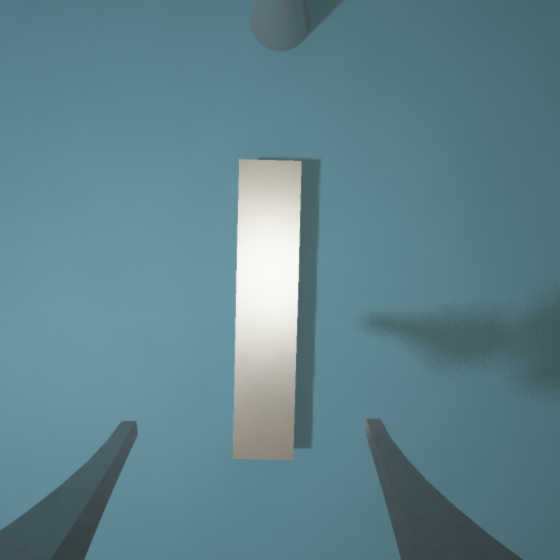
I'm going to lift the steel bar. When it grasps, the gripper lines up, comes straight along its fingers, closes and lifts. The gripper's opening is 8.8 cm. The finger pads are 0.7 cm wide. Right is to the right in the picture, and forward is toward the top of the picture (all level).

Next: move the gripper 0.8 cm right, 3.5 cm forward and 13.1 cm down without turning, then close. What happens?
It's held firmly, and lifts cleanly.

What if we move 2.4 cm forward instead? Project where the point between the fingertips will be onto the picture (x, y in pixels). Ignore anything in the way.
(251, 364)

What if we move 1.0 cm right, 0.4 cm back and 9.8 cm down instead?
(277, 368)

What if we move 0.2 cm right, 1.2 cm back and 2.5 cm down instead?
(260, 428)

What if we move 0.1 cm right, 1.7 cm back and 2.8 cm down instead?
(258, 438)

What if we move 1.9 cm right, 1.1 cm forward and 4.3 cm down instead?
(295, 368)

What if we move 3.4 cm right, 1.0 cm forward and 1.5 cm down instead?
(334, 388)

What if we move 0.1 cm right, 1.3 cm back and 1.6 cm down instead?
(257, 439)
